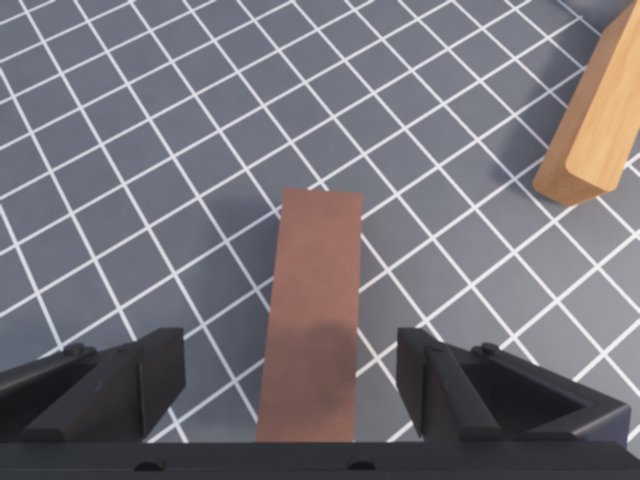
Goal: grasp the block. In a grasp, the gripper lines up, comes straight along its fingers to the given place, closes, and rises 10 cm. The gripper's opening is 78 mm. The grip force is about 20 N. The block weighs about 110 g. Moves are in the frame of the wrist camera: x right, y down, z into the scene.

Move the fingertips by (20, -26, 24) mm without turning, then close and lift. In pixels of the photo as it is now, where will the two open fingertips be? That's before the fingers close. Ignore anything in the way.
(254, 276) and (425, 276)

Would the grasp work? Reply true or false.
true
